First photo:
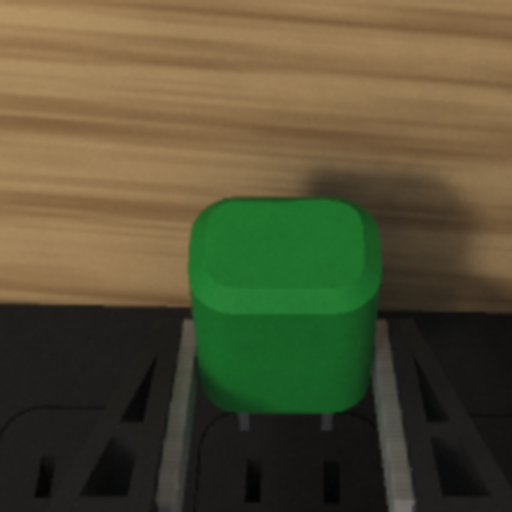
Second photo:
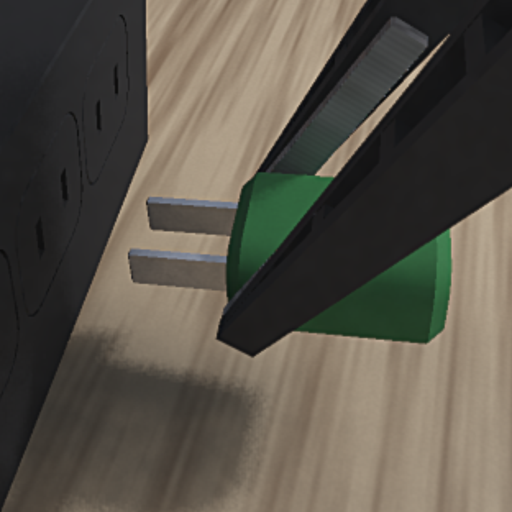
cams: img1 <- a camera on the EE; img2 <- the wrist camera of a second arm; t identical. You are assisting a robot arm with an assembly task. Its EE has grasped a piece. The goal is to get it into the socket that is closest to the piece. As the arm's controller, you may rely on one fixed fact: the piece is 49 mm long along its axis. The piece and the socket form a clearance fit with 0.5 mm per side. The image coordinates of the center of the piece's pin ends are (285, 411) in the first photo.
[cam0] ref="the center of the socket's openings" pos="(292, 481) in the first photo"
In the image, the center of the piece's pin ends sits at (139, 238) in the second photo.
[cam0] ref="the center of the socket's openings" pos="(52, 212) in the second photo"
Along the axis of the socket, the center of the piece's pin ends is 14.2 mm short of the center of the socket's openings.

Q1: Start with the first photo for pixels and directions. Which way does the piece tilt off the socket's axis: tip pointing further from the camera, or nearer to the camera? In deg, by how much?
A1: further, 5°
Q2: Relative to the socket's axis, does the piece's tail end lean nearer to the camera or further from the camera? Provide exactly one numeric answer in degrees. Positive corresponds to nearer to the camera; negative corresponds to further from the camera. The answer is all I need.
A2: 5
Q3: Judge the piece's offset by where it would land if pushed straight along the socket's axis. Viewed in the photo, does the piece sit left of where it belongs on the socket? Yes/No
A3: Yes
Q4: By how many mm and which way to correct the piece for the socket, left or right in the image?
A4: 1.2 mm right
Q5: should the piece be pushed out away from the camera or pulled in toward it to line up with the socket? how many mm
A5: pulled in toward the camera, 4.1 mm
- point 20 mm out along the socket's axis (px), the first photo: (292, 416)
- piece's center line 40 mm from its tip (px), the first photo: (284, 278)
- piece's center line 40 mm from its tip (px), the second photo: (387, 258)
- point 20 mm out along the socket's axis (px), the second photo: (172, 229)
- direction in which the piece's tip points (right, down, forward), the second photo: [-0.98, -0.07, 0.20]
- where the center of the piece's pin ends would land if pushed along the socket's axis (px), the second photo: (57, 226)
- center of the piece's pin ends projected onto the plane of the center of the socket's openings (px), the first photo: (285, 457)
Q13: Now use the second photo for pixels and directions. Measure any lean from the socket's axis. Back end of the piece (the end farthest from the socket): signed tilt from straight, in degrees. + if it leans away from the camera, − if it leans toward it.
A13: -3°
